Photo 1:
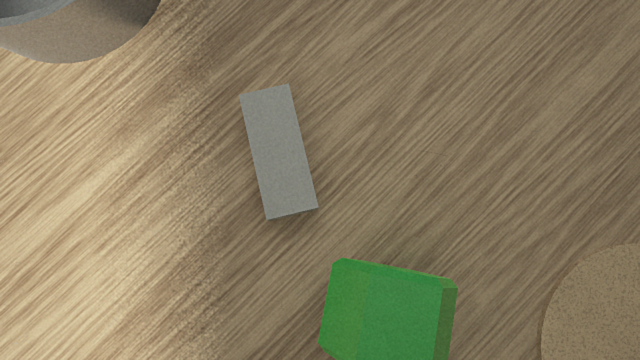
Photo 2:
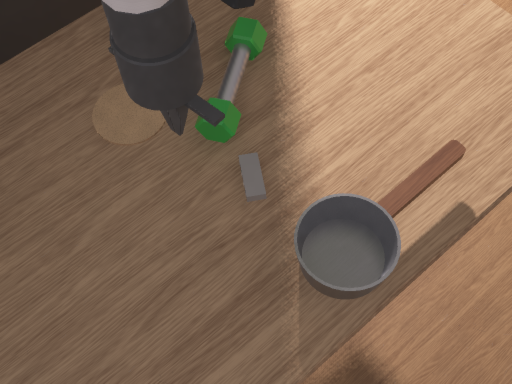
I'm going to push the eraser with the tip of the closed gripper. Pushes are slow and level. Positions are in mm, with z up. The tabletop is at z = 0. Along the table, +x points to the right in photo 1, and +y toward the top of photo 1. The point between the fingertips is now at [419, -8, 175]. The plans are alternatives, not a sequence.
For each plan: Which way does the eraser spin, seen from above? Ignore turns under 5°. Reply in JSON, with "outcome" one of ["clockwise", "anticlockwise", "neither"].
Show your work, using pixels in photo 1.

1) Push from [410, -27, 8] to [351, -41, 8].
Center of mass: [279, 152]
Path: [395, 90] to [271, 118]
Looking along the push, its line passes 17 mm right of the center of mass.
Pushing on the right turns it counterclockwise.
Answer: {"outcome": "anticlockwise"}

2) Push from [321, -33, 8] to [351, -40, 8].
Center of mass: [279, 152]
Path: [209, 101] to [272, 116]
Looking along the push, its line passes 16 mm left of the center of mass.
Pushing on the left turns it clockwise.
Answer: {"outcome": "clockwise"}

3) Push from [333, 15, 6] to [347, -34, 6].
Center of mass: [279, 152]
Path: [237, 11] to [264, 105]
The line of the push goes through the center of mass.
That leaves almost no lever to turn it.
Answer: {"outcome": "neither"}
